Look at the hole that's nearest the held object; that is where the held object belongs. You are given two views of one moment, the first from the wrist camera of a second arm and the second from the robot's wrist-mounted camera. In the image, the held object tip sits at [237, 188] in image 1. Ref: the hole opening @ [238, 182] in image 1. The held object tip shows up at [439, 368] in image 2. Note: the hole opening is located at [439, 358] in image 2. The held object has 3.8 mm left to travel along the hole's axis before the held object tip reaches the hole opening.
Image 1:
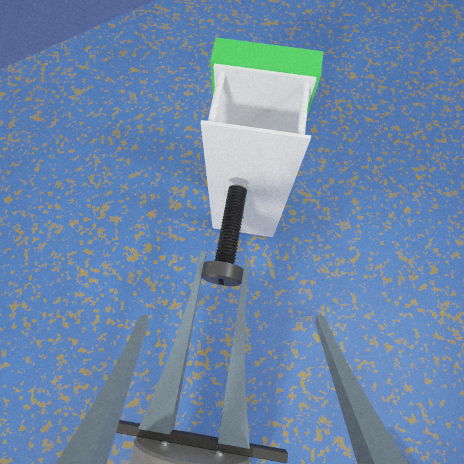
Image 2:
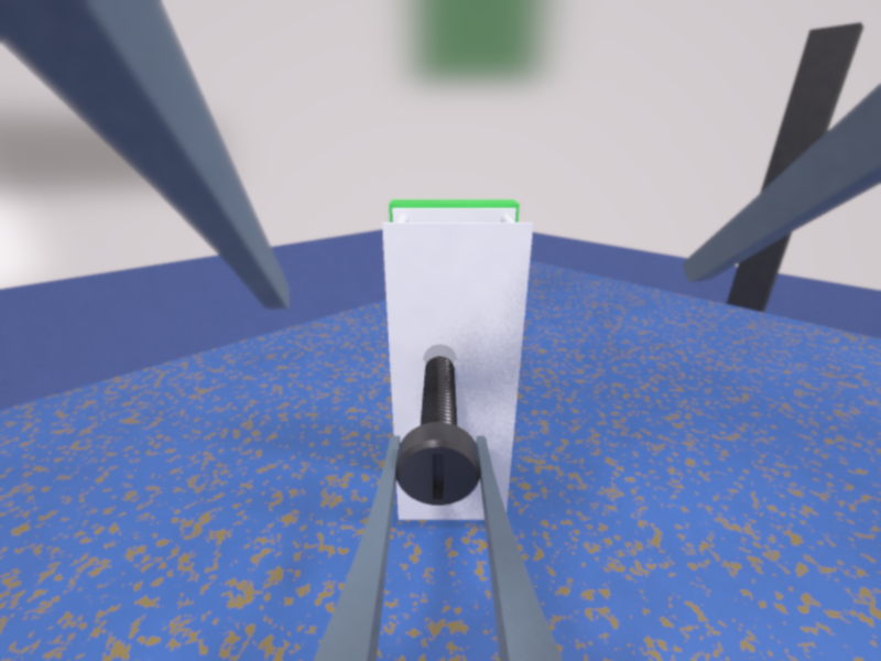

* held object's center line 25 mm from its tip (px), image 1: [232, 216]
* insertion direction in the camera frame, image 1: [0.16, -0.93, 0.34]
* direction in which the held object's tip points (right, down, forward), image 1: [0.17, -0.93, 0.33]
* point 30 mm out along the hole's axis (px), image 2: [440, 389]
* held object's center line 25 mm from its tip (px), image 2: [439, 395]
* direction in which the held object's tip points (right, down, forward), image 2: [0.01, -0.42, 0.91]
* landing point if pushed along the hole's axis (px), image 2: [439, 365]
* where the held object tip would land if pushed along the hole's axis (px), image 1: [238, 184]
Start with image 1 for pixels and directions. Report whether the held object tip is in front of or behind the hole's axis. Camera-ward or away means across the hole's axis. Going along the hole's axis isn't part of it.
behind
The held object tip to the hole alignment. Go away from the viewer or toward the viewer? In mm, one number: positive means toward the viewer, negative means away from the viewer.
+3.7
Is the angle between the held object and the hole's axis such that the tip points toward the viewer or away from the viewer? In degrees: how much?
0°
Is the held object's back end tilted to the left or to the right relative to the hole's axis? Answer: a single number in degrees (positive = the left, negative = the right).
+1
